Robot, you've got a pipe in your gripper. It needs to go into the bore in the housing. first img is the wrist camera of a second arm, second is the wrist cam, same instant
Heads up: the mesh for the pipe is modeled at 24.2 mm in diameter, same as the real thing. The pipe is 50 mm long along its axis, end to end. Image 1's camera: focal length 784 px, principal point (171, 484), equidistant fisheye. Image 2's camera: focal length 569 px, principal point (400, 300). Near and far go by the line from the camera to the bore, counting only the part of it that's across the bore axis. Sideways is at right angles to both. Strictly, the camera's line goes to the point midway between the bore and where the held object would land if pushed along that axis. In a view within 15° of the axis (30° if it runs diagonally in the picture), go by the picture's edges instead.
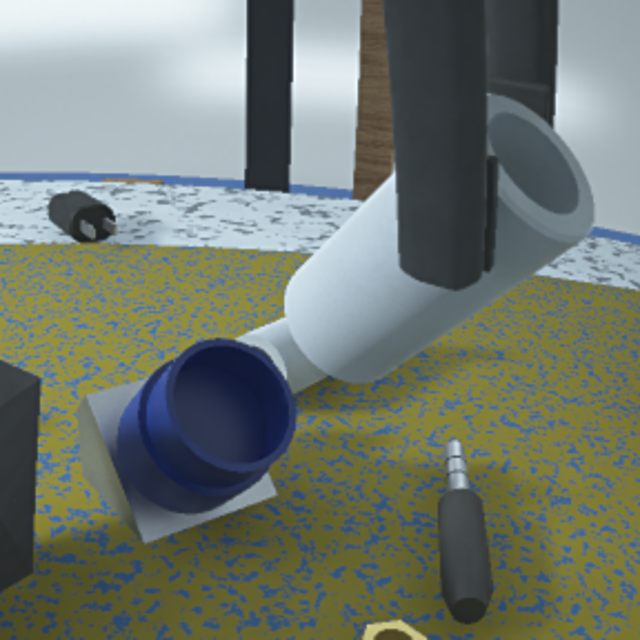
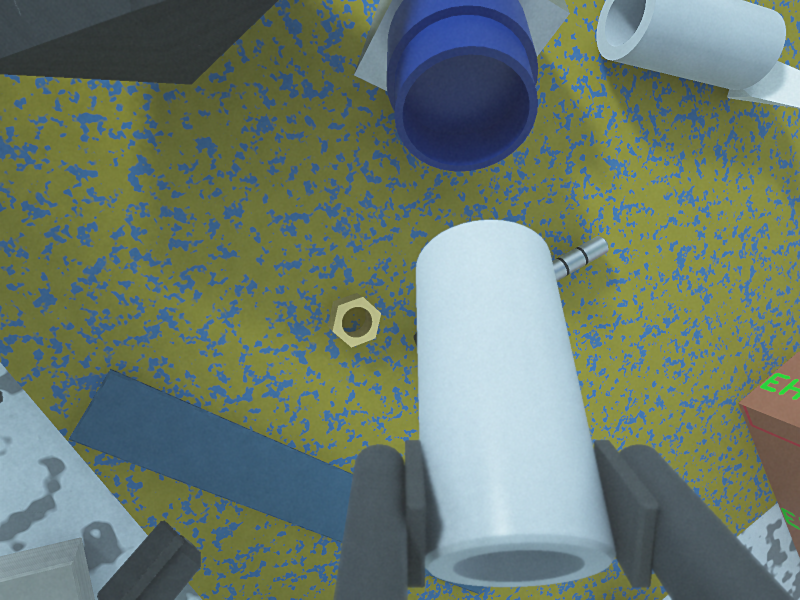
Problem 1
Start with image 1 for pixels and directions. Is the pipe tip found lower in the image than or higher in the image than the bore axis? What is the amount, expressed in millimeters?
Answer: lower, 2.0 mm
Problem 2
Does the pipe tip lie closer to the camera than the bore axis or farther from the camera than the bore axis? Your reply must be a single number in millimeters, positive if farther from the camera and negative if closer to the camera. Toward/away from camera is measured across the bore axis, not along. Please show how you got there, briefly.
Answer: Image 1: leading end at (344, 321), bore at (233, 403)
Image 2: leading end at (482, 268), bore at (465, 114)
Let g be the gap along the axis, d the offset away from image 1's camera, and s the offset downward in image 1
s ≈ 2.0 mm
In image 1 it looks 24.6 mm out along the axis: 0.55 g + 0.84 d - 0.01 s = 24.6
In image 2 it looks -0.3 mm across the axis (right is positive): 0.95 d - 0.32 s = -0.3
Solving: g = 44.2 mm, d = 0.4 mm
=> 0.4
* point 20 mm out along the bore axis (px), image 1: (273, 367)
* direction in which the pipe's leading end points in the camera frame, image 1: [-0.34, 0.27, 0.90]
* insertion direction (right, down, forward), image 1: [-0.34, 0.27, 0.90]
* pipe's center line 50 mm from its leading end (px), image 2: (517, 565)
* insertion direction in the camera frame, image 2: [0.00, -0.79, 0.62]
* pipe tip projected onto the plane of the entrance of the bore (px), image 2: (465, 122)
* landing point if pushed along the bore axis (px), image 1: (240, 408)
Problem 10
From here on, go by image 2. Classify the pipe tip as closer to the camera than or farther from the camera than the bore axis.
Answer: farther
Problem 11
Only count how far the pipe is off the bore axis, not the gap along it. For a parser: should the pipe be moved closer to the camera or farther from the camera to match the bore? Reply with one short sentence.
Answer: It should be moved closer to the camera.
